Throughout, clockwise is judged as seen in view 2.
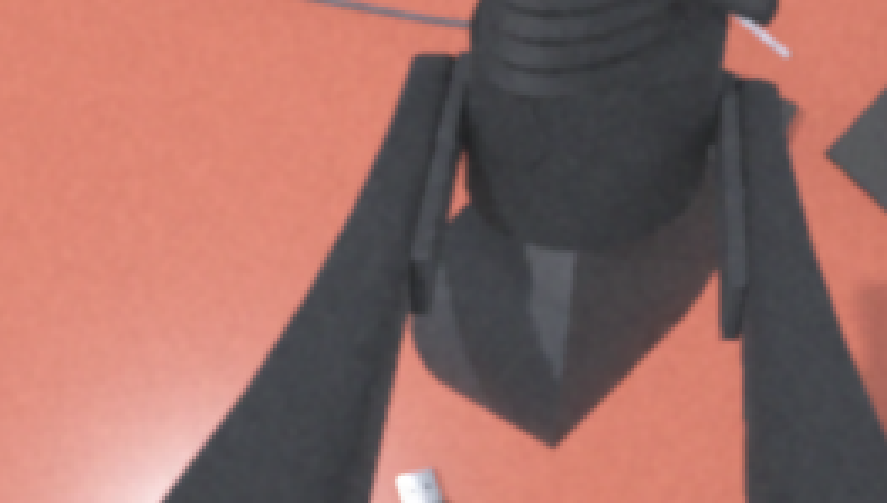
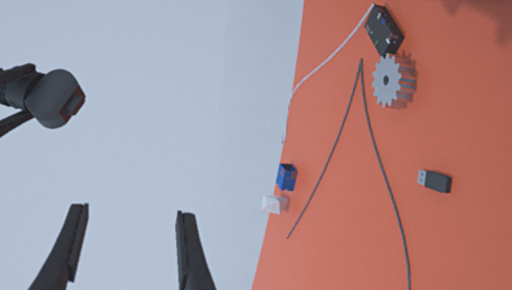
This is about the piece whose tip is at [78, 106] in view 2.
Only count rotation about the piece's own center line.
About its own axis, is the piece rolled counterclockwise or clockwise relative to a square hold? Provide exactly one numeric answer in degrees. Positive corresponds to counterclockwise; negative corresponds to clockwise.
32
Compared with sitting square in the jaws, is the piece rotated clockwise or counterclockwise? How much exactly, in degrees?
Counterclockwise, 32 degrees
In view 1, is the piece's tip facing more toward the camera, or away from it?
Away
